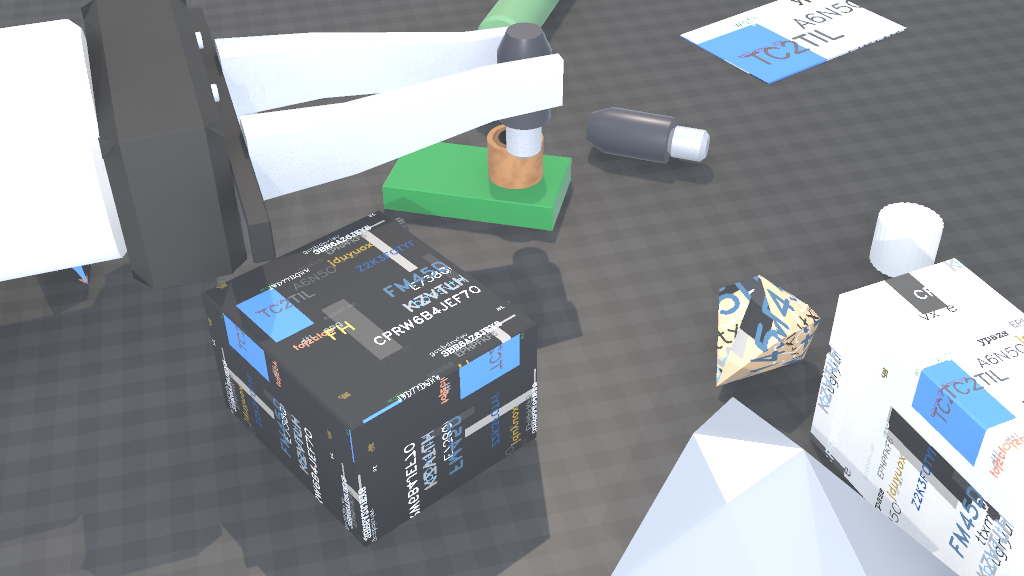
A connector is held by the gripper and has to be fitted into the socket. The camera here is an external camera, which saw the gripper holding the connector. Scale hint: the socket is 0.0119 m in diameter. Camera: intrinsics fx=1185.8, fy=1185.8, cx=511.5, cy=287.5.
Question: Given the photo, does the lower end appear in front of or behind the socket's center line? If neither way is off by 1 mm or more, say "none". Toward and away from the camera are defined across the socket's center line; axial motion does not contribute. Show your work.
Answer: Lower end at (523, 151), socket at (515, 137)
Gap along the axis ≈ 3.0 mm
Pushed straight in, it lands at (523, 159)
Its miss has a component of 22.5 px toward the viewer
Scale that way ≈ 1.55 px/mm
Offset = 22.5 / 1.55 = 14.5 mm
So: in front
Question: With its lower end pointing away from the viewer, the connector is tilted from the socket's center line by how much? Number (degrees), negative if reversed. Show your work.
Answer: Lower end at (523, 151)
30 mm back along its center line: (524, 72)
If it were straight, that would be at (523, 71)
The difference has a component of 0.9 px toward the viewer
At about 1.49 px/mm, that's 0.9 / 1.49 = 0.6 mm
Its rear end leans asin(0.6 / 30) = 1° that way, so its lower end points away from the viewer
So: +1
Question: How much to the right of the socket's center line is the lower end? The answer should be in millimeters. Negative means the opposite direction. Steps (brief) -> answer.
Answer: Lower end at (523, 151), socket at (515, 137)
Gap along the axis ≈ 3.0 mm
Pushed straight in, it lands at (523, 159)
Its miss has a component of 8.4 px to the right
Scale that way ≈ 2.93 px/mm
Offset = 8.4 / 2.93 = 2.9 mm
So: +2.9
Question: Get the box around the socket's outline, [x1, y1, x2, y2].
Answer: [498, 128, 532, 146]
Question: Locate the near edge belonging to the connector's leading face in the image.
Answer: (523, 158)
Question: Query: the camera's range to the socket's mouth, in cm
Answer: 41.4 cm
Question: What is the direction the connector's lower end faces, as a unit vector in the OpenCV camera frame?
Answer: [0.00, 0.77, 0.64]
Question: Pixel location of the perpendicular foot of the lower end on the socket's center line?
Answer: (515, 129)
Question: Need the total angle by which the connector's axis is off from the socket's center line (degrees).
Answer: 1
